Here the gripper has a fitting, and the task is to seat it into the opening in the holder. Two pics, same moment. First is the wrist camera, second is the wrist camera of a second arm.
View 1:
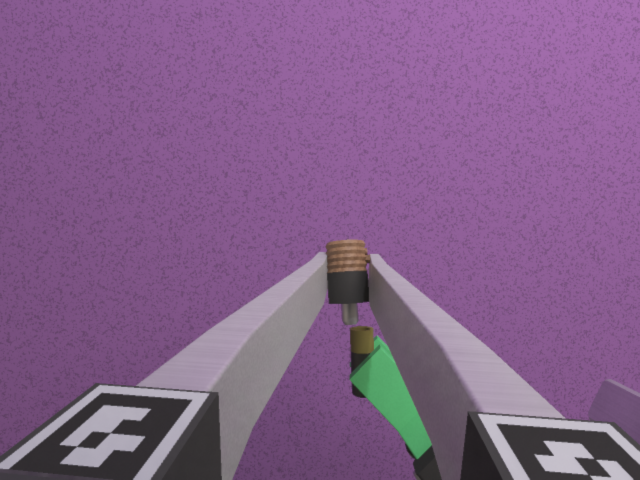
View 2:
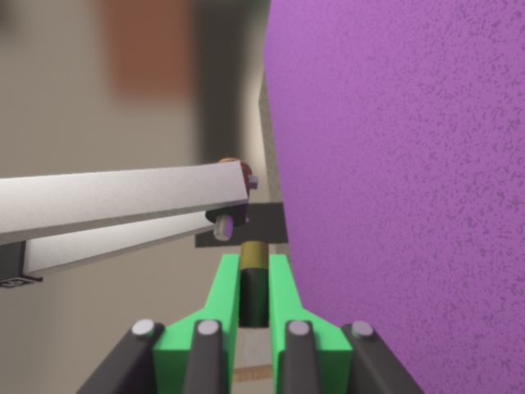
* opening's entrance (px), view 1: (361, 328)
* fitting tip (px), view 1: (350, 324)
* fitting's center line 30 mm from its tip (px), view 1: (346, 255)
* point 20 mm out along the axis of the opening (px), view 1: (359, 286)
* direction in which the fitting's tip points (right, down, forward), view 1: [0.06, 0.99, -0.15]
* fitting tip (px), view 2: (222, 238)
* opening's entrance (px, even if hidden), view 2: (255, 245)
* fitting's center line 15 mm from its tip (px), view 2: (227, 207)
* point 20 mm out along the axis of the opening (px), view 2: (255, 201)
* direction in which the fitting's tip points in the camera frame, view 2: [-0.09, 0.86, -0.50]
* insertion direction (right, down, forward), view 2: [0.00, 0.88, -0.47]
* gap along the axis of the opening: 5.0 mm
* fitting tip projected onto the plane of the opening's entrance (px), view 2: (221, 249)
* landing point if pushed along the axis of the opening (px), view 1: (350, 335)
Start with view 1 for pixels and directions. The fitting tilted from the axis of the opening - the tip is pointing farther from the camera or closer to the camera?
closer
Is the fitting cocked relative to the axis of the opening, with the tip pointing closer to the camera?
yes
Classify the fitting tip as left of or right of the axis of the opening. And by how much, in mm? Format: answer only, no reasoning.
left, 4.9 mm
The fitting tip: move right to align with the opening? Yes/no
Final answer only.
yes
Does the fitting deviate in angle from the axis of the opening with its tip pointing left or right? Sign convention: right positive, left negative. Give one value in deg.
2
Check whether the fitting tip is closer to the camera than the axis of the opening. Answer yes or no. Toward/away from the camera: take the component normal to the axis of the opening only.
yes
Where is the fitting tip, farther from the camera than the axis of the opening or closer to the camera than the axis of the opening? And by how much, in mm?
closer, 14.1 mm
